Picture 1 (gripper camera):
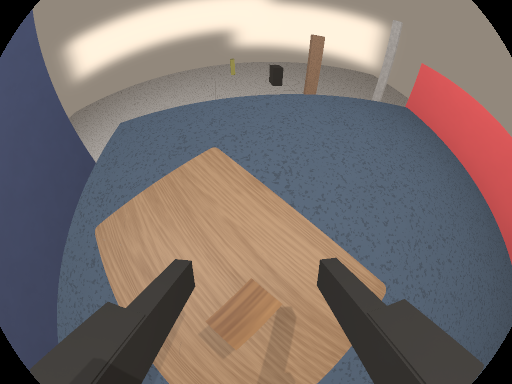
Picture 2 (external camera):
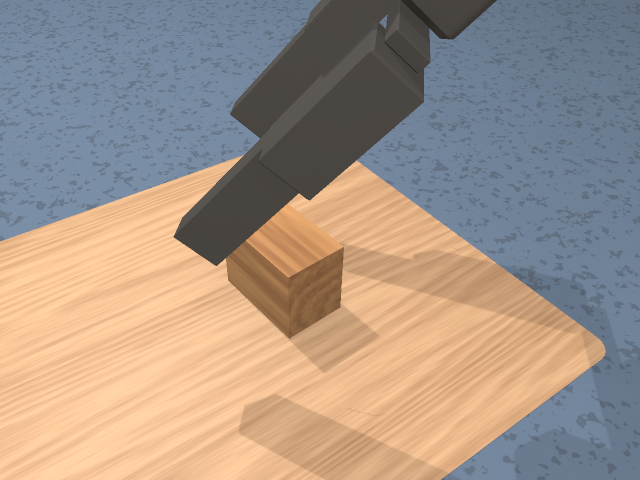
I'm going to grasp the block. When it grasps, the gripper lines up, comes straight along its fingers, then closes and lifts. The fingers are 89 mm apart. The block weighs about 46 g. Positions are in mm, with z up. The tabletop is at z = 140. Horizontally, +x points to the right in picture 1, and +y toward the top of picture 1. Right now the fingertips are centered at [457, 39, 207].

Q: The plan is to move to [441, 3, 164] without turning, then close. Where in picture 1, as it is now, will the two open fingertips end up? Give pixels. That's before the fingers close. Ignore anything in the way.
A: [189, 316] and [289, 319]

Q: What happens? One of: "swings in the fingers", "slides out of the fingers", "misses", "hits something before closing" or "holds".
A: holds
